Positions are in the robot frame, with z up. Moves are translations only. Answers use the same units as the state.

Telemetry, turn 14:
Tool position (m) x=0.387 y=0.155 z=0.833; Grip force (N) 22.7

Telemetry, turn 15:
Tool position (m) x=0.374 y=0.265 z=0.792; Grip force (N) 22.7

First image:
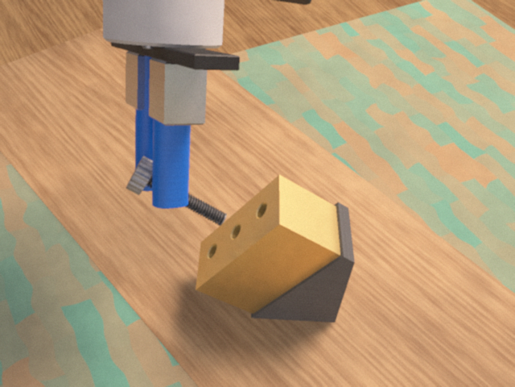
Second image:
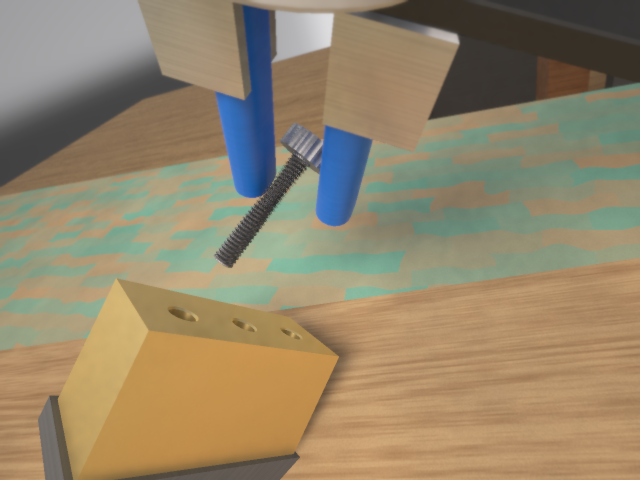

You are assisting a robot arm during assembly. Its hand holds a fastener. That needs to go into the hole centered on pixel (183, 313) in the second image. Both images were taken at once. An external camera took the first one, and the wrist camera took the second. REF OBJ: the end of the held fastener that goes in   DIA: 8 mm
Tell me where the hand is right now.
x=0.374 y=0.265 z=0.792
